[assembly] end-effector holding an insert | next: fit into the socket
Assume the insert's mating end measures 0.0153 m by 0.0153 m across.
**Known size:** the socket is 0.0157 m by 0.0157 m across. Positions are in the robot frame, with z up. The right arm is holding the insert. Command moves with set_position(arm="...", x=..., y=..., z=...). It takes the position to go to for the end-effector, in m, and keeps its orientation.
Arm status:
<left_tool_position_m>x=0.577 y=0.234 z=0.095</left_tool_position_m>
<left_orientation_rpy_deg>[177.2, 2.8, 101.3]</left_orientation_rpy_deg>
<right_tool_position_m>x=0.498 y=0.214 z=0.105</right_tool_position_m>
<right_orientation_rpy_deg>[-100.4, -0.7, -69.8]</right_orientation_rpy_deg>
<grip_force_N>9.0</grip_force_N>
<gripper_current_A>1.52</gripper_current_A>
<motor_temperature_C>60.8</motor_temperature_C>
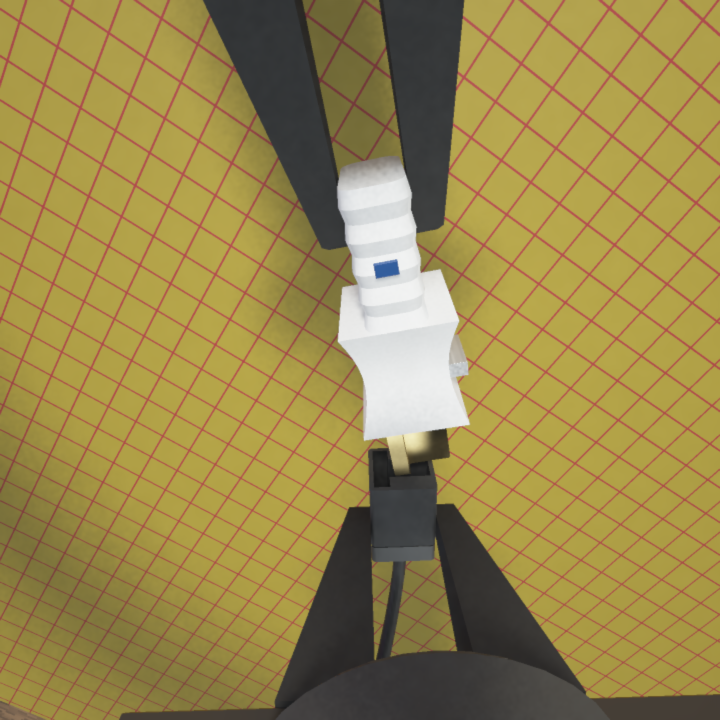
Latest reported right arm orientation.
[-100.4, -0.7, -69.8]
